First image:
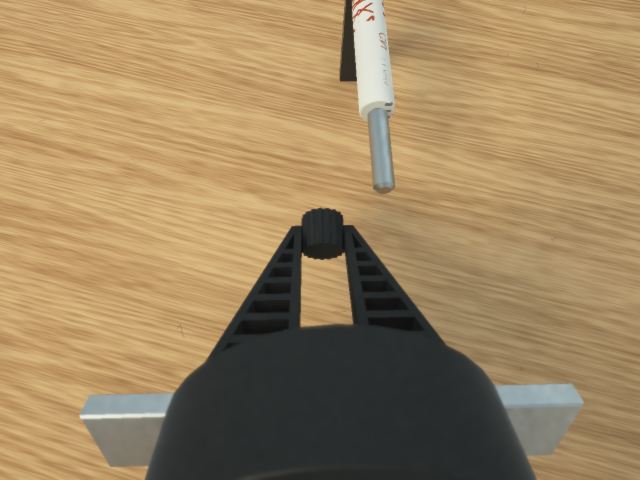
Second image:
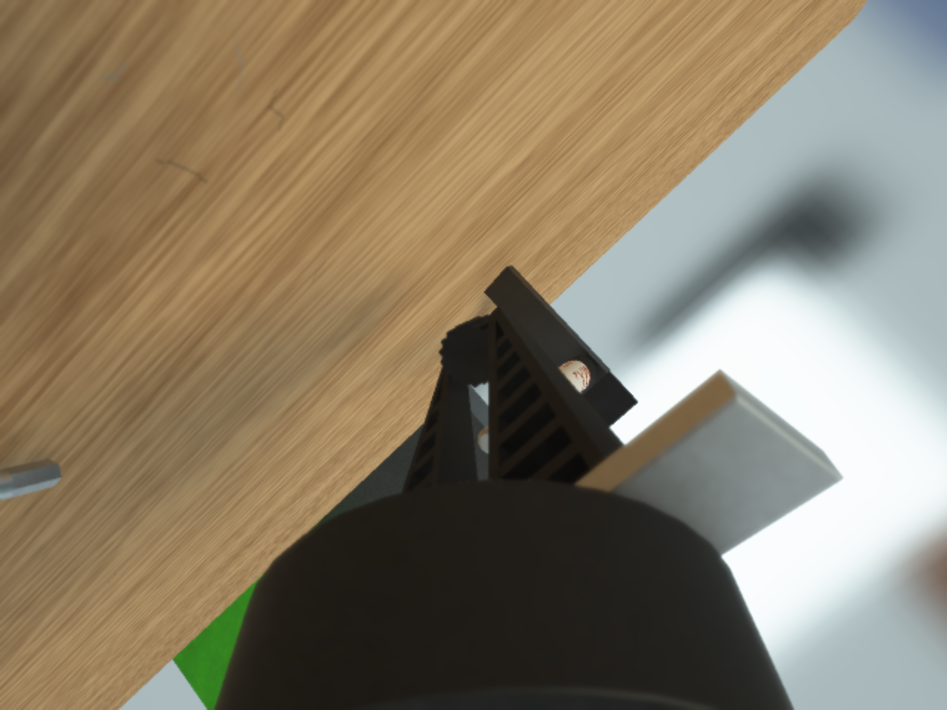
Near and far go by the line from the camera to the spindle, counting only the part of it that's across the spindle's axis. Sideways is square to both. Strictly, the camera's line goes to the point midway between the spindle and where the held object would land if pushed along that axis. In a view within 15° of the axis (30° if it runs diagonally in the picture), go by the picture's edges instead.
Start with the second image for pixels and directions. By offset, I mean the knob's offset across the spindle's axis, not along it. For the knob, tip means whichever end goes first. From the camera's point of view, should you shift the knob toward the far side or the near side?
The far side
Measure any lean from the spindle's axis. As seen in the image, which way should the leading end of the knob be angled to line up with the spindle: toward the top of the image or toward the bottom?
bottom
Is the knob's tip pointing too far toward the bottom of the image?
No
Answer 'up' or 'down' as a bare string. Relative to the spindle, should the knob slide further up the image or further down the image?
down
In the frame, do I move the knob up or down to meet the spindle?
down
